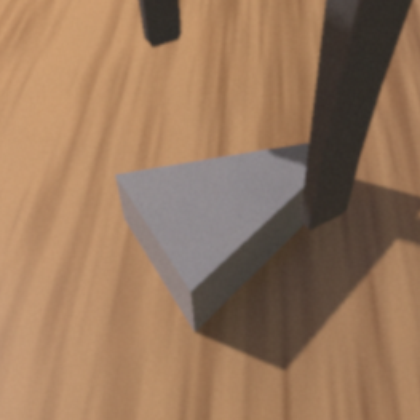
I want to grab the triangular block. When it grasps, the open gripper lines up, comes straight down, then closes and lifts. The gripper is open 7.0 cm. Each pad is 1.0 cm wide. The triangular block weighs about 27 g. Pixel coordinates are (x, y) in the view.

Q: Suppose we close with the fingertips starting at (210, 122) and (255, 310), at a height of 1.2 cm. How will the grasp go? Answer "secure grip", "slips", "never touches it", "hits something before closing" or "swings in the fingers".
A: secure grip
